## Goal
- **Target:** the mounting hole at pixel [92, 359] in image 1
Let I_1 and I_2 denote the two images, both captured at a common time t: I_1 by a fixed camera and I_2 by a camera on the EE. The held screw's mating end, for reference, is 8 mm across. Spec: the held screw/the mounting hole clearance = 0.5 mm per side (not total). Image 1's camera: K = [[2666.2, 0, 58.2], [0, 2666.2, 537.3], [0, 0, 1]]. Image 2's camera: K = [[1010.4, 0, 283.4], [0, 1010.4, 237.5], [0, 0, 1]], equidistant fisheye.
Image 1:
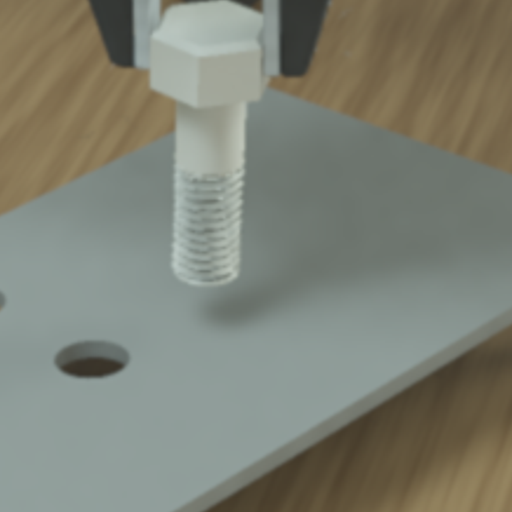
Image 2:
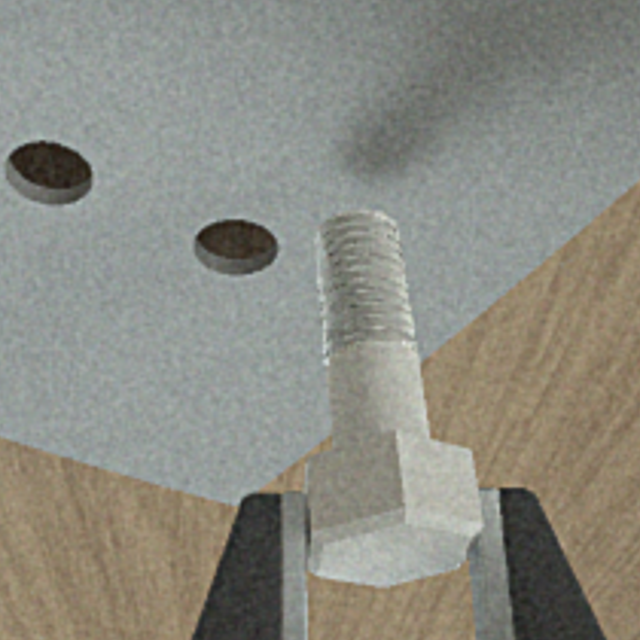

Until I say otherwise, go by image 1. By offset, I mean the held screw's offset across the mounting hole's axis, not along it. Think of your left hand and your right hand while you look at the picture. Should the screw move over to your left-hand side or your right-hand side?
It should move over to the left-hand side.

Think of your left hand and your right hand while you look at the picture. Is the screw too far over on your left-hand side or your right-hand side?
It's too far over on the right-hand side.

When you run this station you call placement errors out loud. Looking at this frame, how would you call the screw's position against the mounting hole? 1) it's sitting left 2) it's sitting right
2

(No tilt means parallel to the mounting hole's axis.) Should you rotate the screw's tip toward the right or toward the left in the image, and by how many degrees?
Toward the right, 2°

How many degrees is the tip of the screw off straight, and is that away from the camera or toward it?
2°, away from the camera

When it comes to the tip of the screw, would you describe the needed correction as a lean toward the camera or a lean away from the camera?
Toward

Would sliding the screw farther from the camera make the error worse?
Yes
